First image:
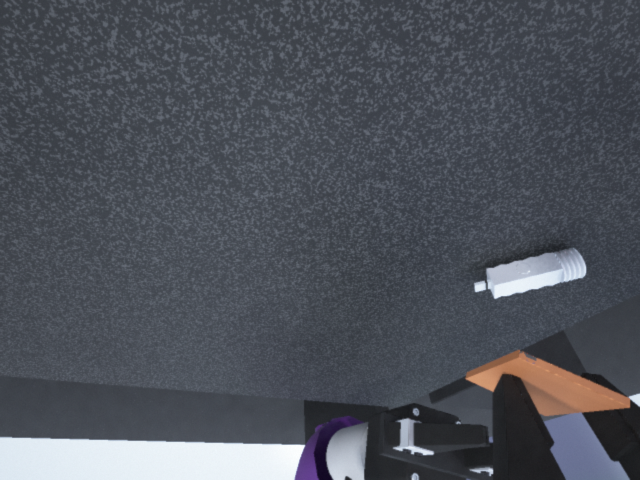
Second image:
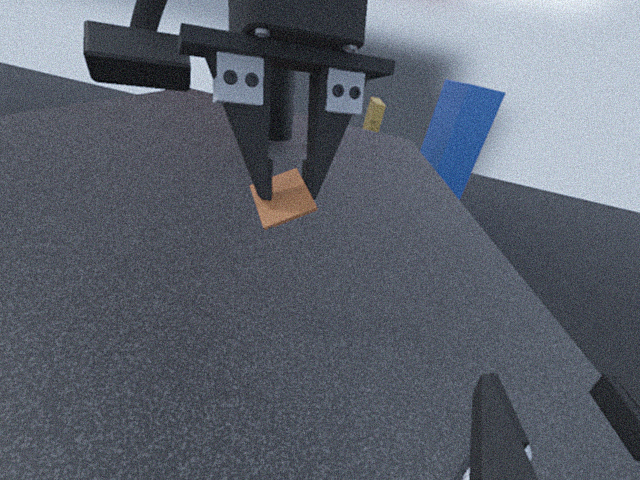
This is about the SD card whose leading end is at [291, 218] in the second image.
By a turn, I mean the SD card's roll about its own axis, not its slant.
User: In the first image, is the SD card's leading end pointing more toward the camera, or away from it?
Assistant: Away
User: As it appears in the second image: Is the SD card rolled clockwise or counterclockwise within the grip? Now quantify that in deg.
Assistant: Counterclockwise, 25°
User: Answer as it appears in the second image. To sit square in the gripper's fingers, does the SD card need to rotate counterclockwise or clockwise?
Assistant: Clockwise
